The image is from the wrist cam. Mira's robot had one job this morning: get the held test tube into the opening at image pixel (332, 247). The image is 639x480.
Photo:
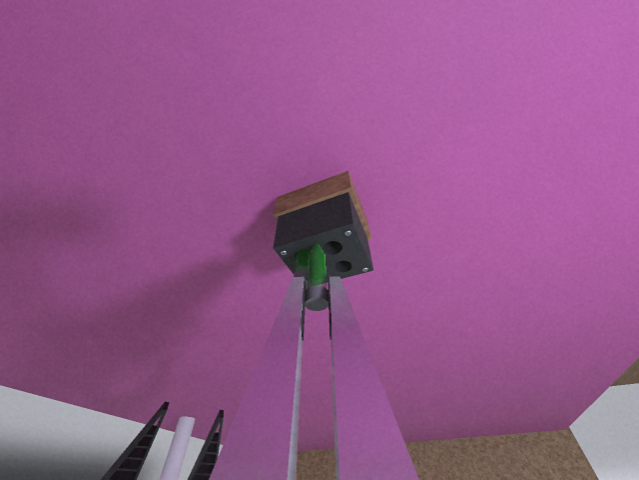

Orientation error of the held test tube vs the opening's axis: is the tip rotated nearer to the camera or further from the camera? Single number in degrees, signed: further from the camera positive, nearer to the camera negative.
0

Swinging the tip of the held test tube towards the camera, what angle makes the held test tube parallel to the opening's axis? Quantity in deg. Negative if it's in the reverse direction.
0

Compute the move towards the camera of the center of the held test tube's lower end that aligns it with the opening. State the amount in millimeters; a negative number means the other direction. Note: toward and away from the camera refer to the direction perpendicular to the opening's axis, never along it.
-4.6

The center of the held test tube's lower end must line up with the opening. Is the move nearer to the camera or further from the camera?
Further
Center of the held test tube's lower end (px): (316, 245)
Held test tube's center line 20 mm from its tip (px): (316, 267)
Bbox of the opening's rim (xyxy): [323, 241, 342, 254]
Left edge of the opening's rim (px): (323, 248)
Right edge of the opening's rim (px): (342, 247)
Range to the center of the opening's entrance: 18.4 cm
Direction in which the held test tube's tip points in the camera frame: [-0.01, -0.69, 0.72]
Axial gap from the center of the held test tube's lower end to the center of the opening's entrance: 1.4 mm
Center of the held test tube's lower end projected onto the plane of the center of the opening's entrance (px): (316, 243)
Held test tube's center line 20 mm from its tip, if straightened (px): (316, 268)
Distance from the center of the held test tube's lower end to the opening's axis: 11.8 mm
